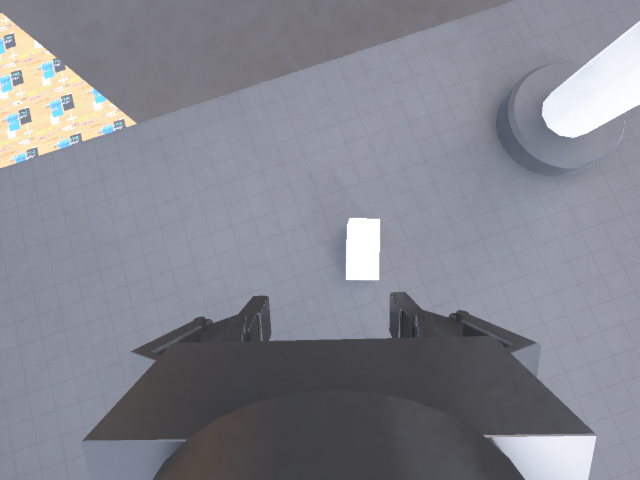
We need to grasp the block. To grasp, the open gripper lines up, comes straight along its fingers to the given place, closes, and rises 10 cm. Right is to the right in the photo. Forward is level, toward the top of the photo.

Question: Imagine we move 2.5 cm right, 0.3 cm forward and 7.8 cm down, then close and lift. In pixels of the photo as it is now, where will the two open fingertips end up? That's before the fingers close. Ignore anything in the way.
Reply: (323, 298) and (401, 296)

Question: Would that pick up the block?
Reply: No

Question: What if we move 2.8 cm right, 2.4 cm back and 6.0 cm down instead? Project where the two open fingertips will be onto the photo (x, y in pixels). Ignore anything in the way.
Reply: (326, 340) and (413, 338)

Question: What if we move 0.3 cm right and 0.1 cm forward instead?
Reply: (276, 312) and (395, 309)

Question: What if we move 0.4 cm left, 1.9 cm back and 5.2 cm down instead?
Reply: (278, 334) and (367, 332)

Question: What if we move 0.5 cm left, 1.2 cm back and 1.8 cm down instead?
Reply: (267, 332) and (374, 330)

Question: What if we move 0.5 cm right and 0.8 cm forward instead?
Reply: (280, 299) and (398, 296)

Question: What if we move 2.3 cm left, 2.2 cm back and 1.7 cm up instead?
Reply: (209, 370) and (345, 367)

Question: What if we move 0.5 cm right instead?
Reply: (280, 314) and (400, 311)

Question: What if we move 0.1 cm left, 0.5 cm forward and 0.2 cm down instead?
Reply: (268, 303) and (385, 301)
